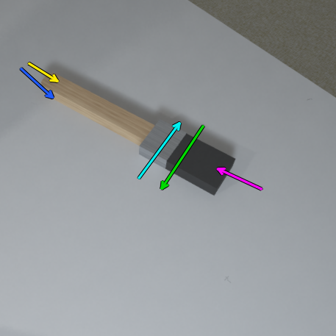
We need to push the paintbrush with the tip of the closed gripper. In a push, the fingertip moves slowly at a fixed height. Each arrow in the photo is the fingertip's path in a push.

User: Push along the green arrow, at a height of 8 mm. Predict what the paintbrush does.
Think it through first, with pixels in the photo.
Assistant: The push goes from [203, 126] to [161, 188].
In the photo, it goes mostly down.
The center of mass is at [141, 132].
The push's line passes right of the center of mass.
Pushing down, right of the center of mass, turns it clockwise.
Answer: It slides, and turns clockwise by about 35° (seen from above).
